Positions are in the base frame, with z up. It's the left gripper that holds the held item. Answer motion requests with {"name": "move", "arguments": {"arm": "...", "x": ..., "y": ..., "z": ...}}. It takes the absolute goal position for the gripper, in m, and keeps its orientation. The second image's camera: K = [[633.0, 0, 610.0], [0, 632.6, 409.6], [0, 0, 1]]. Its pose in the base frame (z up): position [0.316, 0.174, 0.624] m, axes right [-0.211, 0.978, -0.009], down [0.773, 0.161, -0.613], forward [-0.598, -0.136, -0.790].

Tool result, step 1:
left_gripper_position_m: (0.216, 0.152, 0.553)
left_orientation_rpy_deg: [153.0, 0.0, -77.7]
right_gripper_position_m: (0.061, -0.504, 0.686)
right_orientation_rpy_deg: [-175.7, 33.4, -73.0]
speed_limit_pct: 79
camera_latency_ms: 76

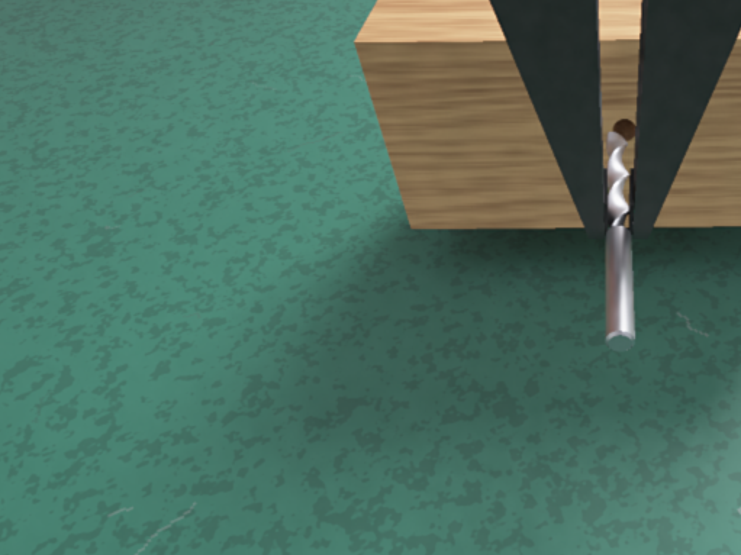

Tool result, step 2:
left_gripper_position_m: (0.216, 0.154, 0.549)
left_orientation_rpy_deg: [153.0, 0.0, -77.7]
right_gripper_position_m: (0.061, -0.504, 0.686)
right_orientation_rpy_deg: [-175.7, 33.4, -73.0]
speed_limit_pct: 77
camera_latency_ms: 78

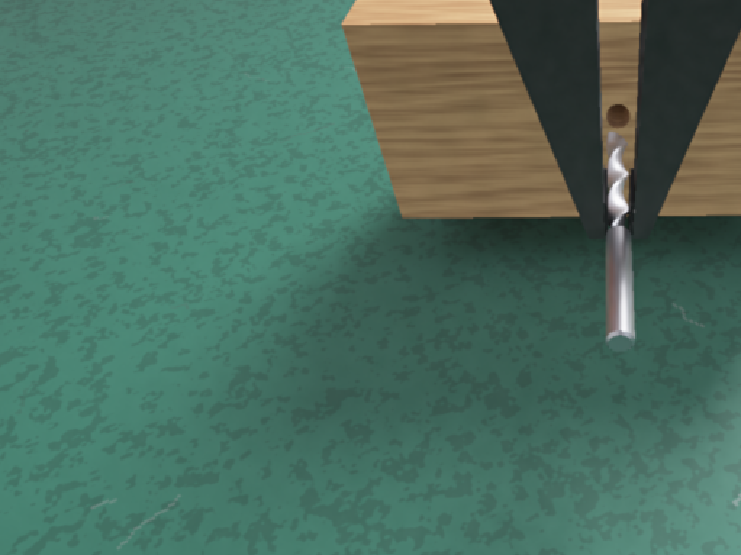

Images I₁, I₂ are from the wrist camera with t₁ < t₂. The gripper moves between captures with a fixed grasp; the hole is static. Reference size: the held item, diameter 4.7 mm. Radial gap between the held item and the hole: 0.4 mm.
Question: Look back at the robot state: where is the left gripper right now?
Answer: (0.216, 0.154, 0.549)
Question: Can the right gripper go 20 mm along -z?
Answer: {"name": "move", "arguments": {"arm": "right", "x": 0.061, "y": -0.504, "z": 0.666}}
